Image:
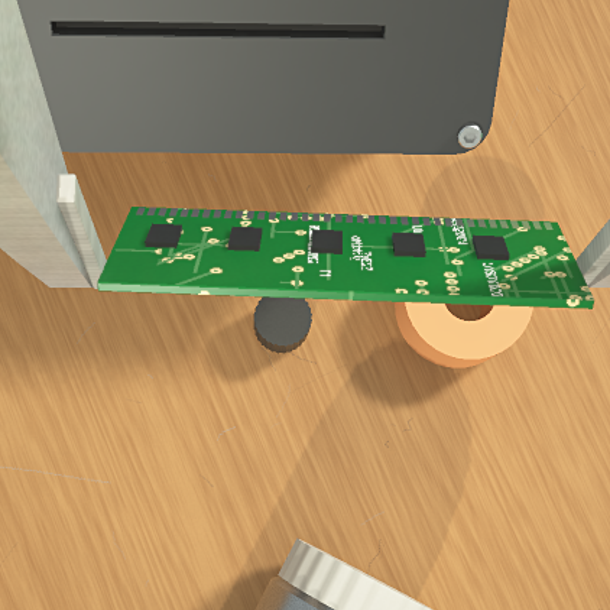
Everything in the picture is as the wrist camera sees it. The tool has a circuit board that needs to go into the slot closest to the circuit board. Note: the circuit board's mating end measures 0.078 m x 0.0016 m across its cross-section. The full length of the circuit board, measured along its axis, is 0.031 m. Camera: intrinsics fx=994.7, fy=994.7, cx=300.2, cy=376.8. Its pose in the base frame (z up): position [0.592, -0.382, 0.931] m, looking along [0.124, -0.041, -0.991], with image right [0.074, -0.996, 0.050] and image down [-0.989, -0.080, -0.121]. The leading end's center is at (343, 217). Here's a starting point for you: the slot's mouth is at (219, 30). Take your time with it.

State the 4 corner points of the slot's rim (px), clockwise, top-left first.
(53, 21), (383, 26), (382, 38), (54, 34)
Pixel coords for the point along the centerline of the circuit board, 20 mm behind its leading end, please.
(344, 264)
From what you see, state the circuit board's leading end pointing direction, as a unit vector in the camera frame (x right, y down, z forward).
[0.03, -0.53, 0.85]
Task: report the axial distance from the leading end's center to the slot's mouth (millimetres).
77.5 mm
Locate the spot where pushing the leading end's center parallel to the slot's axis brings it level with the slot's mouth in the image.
(318, 73)
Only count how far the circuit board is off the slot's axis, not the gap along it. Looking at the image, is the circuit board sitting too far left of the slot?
No
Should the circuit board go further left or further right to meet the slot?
left
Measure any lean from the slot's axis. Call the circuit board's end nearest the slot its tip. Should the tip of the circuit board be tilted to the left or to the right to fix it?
The tip should be tilted to the left.
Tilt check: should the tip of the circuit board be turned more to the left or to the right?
left
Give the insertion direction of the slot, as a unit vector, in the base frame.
[0.68, 0.06, -0.73]
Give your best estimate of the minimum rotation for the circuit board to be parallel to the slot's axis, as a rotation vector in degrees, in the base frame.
[4, -4, 3]
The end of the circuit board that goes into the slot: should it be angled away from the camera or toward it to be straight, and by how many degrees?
Toward the camera, 4°
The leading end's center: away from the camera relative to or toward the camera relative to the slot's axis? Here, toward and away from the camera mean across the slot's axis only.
away
